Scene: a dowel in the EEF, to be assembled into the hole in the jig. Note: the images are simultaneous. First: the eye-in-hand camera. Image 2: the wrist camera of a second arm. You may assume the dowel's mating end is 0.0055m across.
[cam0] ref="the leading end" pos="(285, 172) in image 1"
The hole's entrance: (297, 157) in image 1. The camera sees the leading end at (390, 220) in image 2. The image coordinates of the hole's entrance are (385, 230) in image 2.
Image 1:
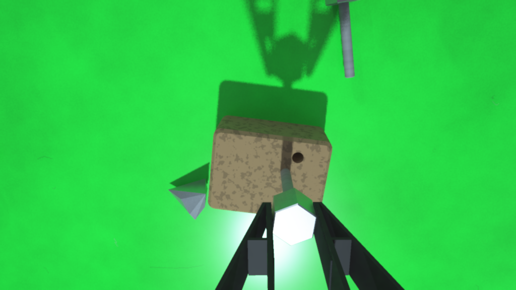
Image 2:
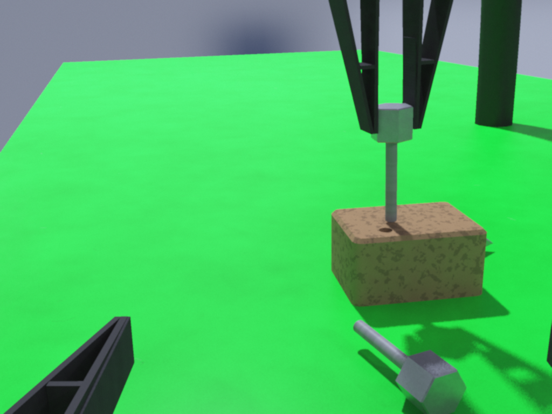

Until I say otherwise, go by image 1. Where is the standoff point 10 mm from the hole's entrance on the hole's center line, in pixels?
(299, 164)
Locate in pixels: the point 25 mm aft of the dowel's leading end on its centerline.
(288, 192)
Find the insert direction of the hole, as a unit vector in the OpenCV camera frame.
[0.04, -0.31, 0.95]
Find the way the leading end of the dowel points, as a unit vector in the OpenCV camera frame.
[0.01, -0.30, 0.95]
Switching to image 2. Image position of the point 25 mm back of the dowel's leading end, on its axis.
(391, 170)
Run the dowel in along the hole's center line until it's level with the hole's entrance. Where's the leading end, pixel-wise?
(390, 223)
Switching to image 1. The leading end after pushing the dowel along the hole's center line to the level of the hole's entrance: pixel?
(285, 172)
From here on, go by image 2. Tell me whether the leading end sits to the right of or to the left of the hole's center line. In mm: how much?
2.3 mm right
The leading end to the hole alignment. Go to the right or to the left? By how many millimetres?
2.3 mm left
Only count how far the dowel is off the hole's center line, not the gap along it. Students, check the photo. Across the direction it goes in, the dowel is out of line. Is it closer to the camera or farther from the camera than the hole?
Farther
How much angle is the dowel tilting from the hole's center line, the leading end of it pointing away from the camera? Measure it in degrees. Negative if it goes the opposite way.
1
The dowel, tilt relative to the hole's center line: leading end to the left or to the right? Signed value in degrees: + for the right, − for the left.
1
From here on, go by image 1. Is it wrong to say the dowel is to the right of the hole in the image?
Yes
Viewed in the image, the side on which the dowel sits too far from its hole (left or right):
Left
